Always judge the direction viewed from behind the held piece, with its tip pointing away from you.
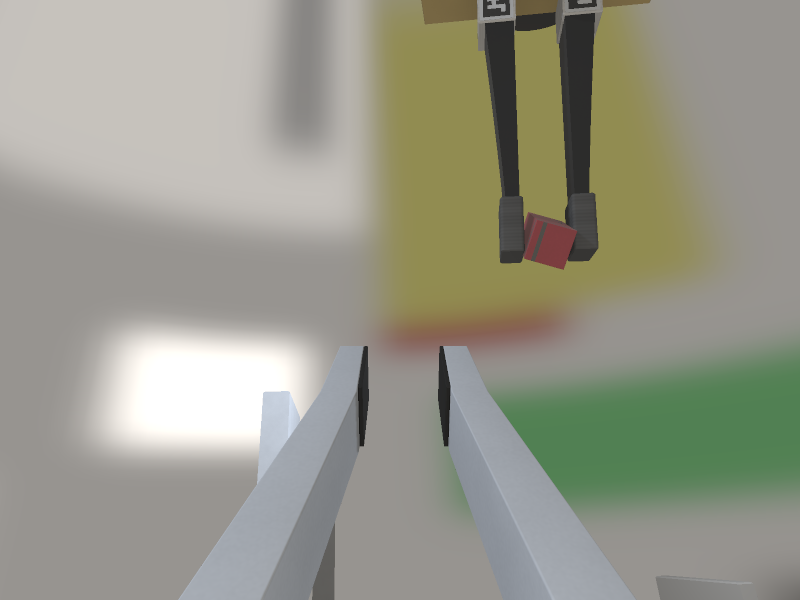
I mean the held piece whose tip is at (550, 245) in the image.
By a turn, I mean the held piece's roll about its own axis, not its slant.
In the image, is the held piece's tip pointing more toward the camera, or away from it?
toward
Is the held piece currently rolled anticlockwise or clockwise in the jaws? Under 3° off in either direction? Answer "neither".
anticlockwise
